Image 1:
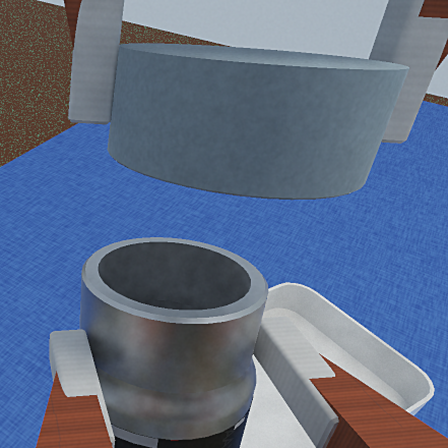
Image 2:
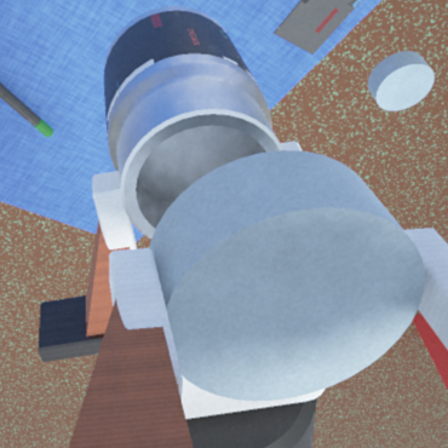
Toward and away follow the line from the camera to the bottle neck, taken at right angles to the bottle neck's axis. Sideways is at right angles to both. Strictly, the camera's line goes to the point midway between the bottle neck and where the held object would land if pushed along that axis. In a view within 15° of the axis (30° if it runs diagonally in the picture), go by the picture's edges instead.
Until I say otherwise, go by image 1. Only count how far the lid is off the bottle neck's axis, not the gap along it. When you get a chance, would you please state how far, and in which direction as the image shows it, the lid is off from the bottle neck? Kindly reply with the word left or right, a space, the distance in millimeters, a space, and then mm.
right 6.0 mm
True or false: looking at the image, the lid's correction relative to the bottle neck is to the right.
False
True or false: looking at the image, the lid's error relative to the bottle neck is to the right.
True
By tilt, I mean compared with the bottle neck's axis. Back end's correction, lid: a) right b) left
b
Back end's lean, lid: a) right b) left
a
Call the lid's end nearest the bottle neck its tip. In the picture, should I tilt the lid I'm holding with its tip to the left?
No
